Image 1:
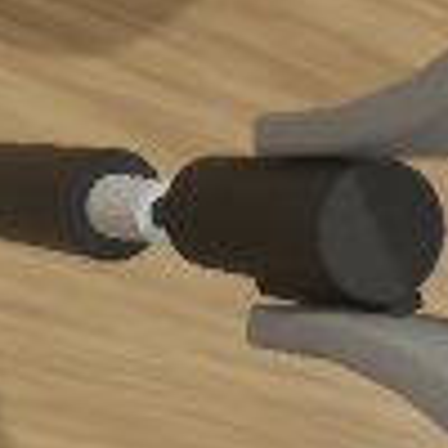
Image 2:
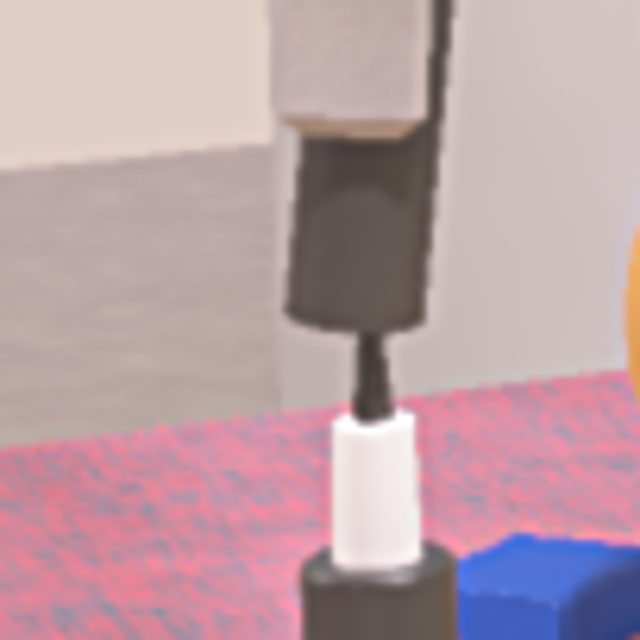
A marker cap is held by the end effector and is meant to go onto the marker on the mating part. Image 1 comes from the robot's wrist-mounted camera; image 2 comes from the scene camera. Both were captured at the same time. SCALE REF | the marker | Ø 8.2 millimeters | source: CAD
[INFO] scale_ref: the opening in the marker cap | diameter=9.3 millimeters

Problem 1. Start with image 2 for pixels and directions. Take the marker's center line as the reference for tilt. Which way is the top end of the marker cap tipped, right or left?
It's tipped right.
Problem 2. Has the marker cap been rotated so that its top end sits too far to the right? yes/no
yes
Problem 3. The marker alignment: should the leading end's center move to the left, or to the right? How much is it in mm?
1.4 mm right
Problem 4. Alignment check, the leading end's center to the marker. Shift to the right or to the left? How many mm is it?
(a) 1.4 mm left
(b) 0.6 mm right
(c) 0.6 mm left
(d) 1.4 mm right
d
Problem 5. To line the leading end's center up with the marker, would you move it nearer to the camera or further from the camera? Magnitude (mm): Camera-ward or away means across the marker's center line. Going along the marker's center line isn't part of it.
0.6 mm further
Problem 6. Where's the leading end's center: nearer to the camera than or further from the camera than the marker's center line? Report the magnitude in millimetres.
0.6 mm nearer
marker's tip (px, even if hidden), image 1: [199, 217]
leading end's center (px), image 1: [215, 212]
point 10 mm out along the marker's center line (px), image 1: [243, 224]
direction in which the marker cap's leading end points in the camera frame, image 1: [-0.33, -0.13, 0.93]
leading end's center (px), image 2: [354, 318]
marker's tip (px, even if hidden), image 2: [370, 328]
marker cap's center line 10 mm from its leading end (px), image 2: [363, 213]
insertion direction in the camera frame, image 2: [0.02, 1.00, 0.05]
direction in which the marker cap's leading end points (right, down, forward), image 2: [-0.10, 0.99, 0.06]
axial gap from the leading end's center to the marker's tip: 1.2 mm
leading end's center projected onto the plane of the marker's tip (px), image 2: [354, 331]
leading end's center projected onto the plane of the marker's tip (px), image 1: [210, 211]
